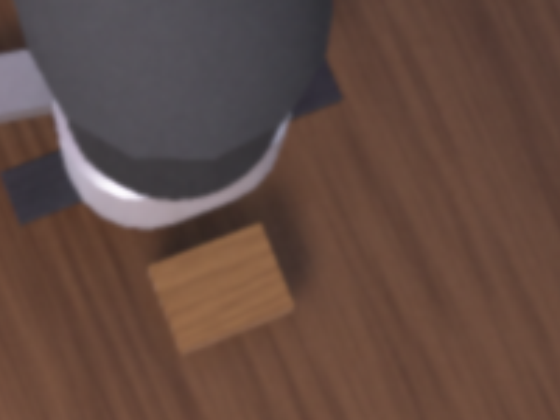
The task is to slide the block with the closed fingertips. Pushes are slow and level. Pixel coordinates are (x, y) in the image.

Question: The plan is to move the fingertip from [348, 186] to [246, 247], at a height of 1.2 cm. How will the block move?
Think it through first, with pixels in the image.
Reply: In the image, it goes mostly left.
The center of mass is at [220, 289].
The push's line passes above the center of mass.
Pushing left, above the center of mass, turns it counterclockwise.
Answer: It slides, and turns counterclockwise by about 15° (seen from above).
